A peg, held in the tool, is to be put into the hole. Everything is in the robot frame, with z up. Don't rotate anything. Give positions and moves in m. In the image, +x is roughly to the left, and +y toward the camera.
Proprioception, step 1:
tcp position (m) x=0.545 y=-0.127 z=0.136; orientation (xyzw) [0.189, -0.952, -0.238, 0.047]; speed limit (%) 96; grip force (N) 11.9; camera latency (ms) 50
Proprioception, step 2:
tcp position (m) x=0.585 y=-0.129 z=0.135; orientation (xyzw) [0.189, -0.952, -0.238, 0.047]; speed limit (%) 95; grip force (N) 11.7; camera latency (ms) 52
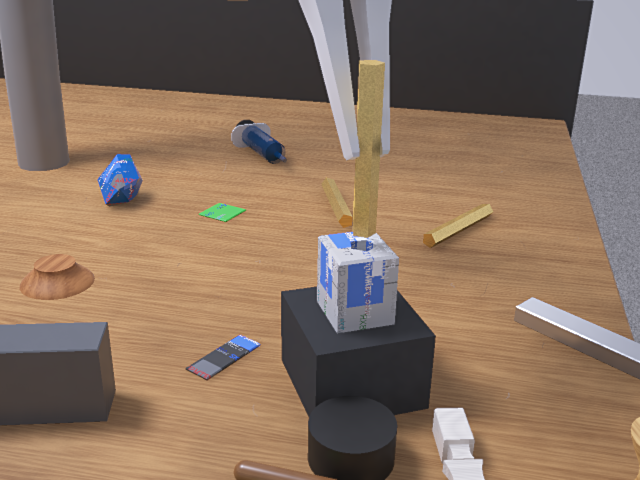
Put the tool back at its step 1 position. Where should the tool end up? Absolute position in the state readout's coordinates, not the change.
x=0.545 y=-0.127 z=0.136
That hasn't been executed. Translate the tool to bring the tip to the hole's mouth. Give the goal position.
x=0.585 y=-0.129 z=0.128
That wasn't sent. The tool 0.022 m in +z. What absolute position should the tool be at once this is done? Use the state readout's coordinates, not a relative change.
x=0.585 y=-0.129 z=0.157
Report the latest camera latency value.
52 ms
